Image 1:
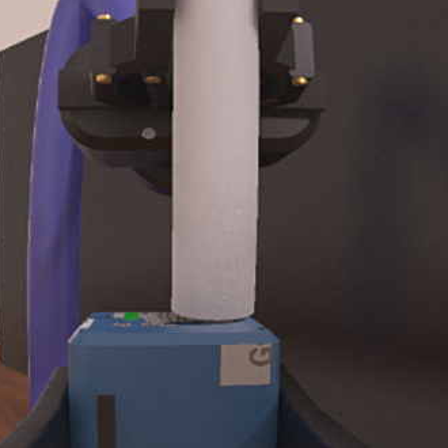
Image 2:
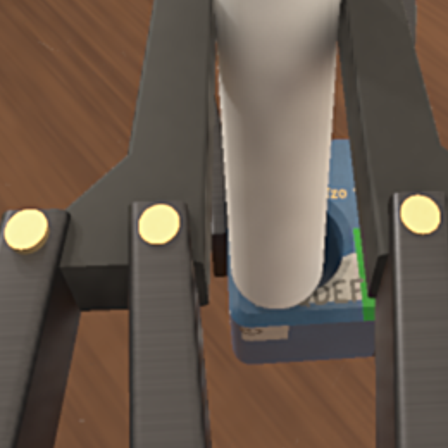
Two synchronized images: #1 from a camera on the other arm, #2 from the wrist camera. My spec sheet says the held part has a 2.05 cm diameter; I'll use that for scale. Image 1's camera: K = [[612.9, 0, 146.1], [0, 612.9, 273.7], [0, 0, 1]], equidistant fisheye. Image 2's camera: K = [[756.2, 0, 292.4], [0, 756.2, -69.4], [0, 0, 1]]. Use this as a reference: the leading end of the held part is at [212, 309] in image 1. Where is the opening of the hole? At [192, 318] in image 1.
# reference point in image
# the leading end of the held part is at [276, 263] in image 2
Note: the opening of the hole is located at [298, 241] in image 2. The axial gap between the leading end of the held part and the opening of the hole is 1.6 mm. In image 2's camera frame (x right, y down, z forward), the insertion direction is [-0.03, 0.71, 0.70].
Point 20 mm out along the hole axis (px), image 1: [193, 235]
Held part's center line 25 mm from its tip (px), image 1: [214, 209]
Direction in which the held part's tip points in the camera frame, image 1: [0.00, 0.98, 0.18]
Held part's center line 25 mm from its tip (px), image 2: [276, 197]
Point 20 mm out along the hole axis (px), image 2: [301, 201]
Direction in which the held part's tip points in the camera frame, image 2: [-0.01, 0.81, 0.59]
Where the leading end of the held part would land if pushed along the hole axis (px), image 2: [276, 266]
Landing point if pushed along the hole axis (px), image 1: [212, 316]
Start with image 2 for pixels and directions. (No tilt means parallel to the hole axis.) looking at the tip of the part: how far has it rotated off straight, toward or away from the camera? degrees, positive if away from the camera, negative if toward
-8°
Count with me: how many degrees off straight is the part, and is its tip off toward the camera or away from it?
8 degrees, toward the camera.
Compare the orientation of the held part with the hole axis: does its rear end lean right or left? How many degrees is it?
1 degree left
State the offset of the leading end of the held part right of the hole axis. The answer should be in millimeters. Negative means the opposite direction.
-4.7
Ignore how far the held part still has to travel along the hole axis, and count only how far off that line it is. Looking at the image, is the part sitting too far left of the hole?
Yes
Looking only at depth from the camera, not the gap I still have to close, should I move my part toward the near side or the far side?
Toward the far side.
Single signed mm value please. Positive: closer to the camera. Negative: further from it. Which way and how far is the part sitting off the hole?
6.0
